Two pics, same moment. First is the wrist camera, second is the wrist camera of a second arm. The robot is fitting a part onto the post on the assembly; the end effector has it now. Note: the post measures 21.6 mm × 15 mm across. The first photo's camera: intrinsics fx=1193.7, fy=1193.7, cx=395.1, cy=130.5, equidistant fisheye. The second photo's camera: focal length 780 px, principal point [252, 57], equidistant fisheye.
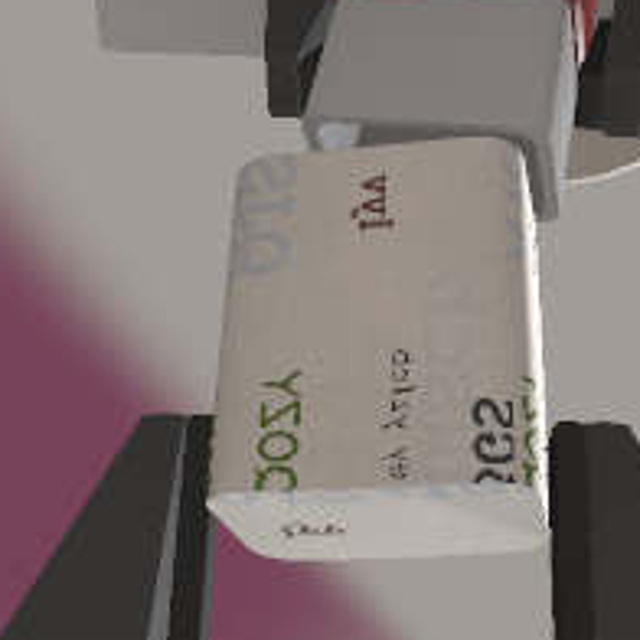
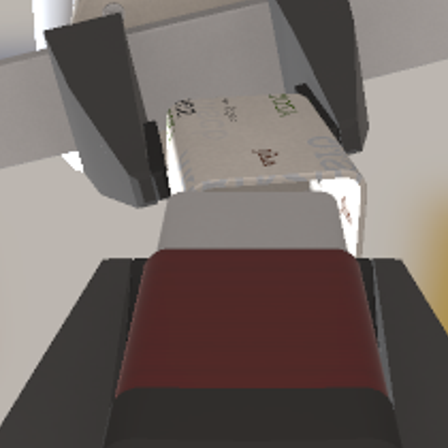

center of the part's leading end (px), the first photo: [390, 202]
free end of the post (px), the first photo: [433, 171]
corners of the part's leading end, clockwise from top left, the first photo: [227, 157], [519, 129], [538, 241], [282, 263]
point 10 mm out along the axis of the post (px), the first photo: [411, 271]
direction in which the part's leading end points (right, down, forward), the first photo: [0.01, -0.81, 0.59]
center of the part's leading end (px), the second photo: [277, 235]
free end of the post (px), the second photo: [252, 243]
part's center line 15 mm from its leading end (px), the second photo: [256, 184]
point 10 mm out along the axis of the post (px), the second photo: [252, 206]
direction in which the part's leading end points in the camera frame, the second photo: [0.18, 0.30, -0.94]
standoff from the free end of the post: 3.1 mm
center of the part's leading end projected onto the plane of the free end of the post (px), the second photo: [278, 247]
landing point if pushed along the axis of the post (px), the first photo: [396, 173]
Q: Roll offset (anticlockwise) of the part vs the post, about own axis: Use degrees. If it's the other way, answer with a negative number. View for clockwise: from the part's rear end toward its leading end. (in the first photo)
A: 1
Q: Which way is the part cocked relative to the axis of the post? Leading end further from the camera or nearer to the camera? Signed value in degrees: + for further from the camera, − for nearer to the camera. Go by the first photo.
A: 4
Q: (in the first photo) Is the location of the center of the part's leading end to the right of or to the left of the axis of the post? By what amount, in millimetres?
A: left, 3.1 mm
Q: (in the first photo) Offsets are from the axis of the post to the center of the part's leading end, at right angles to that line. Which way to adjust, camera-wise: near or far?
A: Near.
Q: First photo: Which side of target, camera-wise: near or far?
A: Far.
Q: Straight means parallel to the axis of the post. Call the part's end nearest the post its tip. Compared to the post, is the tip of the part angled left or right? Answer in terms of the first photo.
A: Left.
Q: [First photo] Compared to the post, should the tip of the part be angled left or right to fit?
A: Right.
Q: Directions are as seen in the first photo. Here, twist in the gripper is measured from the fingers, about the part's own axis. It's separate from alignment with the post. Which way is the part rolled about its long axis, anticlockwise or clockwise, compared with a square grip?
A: anticlockwise
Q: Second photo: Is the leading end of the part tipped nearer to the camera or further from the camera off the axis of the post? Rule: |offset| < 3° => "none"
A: none
